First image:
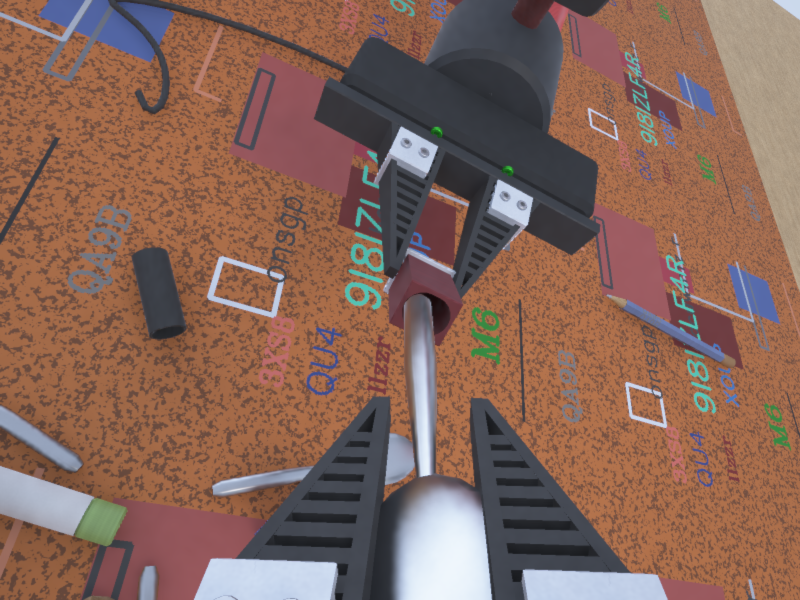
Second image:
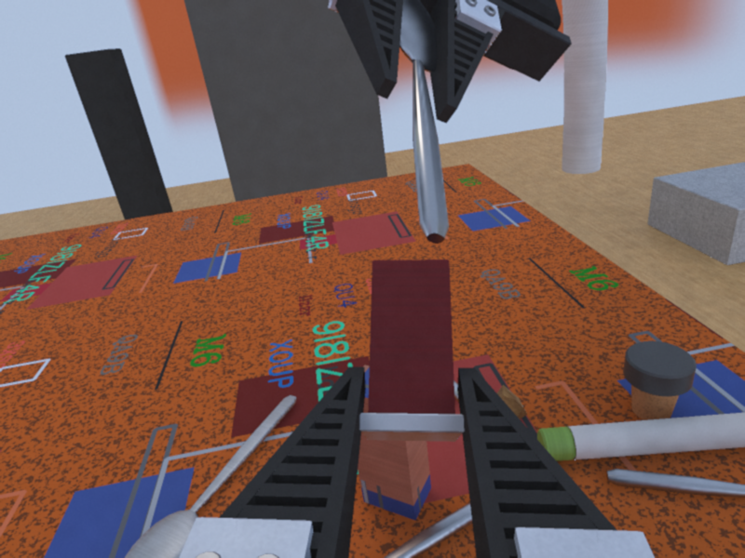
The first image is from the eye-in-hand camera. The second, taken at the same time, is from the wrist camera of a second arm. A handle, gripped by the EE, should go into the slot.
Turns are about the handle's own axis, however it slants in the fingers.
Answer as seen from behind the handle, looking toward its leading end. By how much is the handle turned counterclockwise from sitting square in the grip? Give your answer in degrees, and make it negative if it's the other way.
15
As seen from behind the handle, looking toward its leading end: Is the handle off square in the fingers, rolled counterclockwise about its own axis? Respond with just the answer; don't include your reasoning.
Yes
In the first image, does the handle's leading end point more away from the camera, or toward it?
Away
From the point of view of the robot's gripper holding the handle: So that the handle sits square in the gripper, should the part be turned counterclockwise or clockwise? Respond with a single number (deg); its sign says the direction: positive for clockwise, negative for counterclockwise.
15
